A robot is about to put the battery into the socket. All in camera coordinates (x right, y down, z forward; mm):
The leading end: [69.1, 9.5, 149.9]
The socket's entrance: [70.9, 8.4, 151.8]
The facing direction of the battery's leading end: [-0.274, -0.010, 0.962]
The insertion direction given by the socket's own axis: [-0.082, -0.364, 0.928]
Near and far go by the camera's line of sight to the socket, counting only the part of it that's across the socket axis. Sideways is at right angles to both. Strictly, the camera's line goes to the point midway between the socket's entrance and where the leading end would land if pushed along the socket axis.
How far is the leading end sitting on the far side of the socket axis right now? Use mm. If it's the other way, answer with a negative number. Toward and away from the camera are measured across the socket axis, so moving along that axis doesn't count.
-1
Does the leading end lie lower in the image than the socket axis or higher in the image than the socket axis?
Lower
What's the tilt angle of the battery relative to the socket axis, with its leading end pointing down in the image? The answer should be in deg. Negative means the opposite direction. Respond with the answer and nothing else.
23.1
